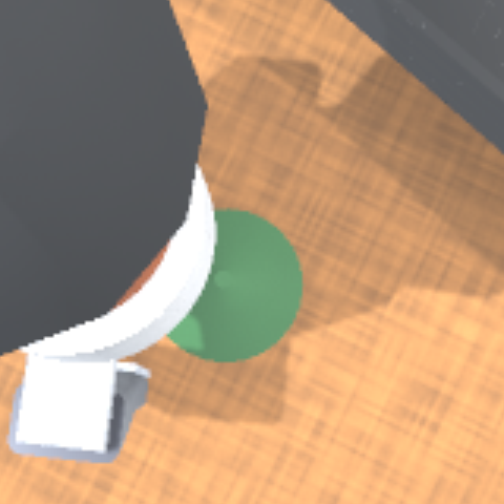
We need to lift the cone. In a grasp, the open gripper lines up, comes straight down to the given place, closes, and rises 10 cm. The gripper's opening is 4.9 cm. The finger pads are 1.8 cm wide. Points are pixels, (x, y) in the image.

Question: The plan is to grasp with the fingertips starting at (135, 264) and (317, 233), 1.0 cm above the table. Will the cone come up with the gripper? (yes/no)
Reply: no
